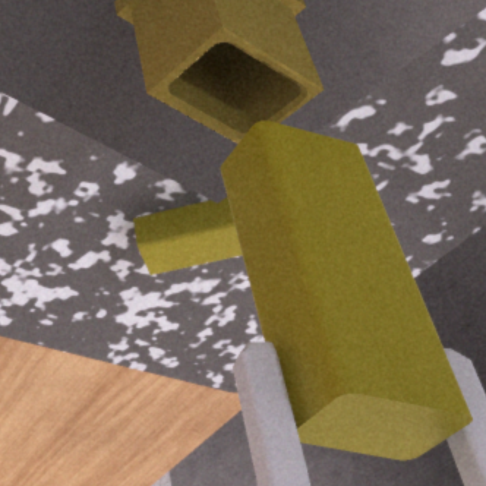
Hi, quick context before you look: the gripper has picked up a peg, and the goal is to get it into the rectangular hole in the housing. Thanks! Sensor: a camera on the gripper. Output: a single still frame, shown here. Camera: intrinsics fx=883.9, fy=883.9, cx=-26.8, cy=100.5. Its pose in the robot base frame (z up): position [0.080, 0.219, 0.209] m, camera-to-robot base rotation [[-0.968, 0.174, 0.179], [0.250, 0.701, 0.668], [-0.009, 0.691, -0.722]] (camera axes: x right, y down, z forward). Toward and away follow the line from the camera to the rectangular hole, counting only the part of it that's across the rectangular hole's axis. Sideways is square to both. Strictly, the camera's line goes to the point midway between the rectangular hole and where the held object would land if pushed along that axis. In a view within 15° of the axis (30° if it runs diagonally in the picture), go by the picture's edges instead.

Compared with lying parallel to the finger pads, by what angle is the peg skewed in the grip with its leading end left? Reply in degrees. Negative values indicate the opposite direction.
0
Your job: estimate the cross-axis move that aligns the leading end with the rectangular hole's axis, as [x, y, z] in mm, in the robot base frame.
[6.6, -8.1, 0.0]
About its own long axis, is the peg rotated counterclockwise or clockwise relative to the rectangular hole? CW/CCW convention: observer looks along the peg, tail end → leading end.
Counterclockwise
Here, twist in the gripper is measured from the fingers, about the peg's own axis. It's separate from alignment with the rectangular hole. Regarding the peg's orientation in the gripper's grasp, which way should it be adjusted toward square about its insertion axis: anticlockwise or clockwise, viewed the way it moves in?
Anticlockwise
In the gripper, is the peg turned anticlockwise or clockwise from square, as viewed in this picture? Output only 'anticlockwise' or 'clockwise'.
clockwise
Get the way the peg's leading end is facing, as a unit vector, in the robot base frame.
[0.00, 0.00, -1.00]
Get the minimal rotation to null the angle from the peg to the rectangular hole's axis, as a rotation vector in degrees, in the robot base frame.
[0, 0, 0]
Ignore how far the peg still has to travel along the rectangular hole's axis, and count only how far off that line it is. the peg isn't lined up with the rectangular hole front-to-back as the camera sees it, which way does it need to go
forward, toward the camera
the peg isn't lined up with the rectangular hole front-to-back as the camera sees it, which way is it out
back, away from the camera
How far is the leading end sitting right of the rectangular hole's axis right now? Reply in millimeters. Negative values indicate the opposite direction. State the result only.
+5.1
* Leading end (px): [289, 159]
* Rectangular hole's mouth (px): [235, 93]
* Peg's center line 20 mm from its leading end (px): [320, 253]
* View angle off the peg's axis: 50°
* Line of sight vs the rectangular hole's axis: 45°
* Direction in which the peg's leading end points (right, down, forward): [0.01, -0.69, 0.72]
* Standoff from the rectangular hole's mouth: 9.9 mm
